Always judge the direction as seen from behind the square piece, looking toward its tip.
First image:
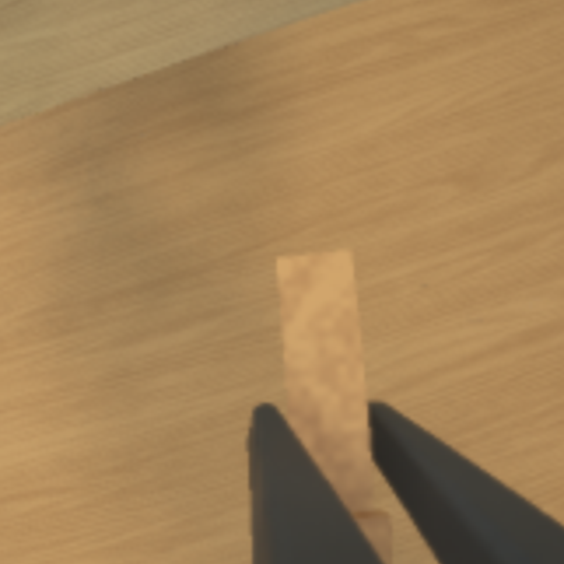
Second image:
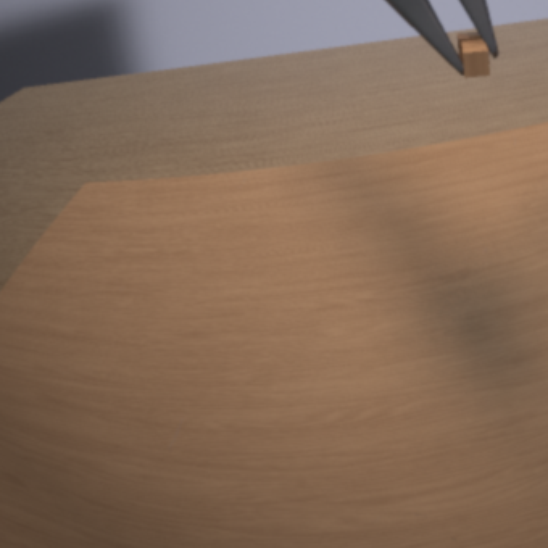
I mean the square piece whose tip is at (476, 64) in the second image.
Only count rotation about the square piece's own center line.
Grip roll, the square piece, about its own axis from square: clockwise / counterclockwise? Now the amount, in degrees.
25 degrees counterclockwise
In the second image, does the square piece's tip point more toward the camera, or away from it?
toward
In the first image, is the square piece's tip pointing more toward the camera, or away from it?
away
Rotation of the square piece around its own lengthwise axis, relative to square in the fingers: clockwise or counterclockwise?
counterclockwise
